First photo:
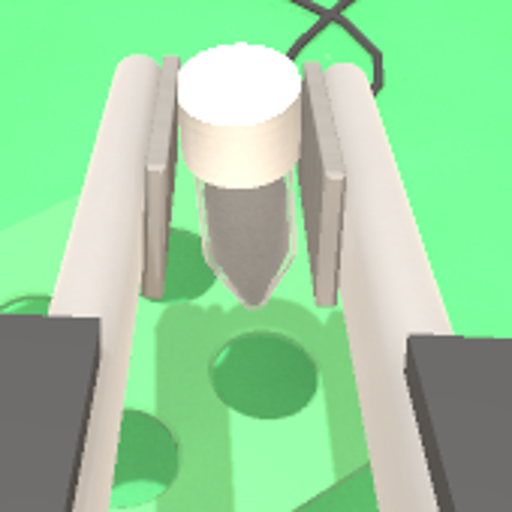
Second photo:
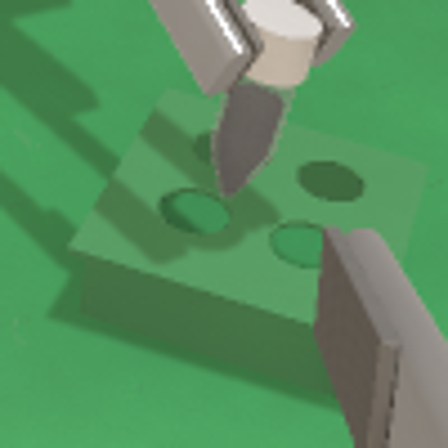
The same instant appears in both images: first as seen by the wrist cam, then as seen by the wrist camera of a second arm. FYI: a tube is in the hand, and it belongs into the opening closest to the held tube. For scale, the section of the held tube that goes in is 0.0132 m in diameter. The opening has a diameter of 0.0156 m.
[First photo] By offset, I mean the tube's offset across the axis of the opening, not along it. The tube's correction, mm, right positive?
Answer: 2.6 mm

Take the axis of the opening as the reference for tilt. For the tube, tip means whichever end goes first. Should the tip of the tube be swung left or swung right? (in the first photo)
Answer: It should be swung left.

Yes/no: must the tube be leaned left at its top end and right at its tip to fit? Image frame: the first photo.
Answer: no

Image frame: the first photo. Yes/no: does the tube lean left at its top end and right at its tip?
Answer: yes

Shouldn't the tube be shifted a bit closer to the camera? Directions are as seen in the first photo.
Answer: Yes

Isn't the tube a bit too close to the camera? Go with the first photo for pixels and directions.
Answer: No
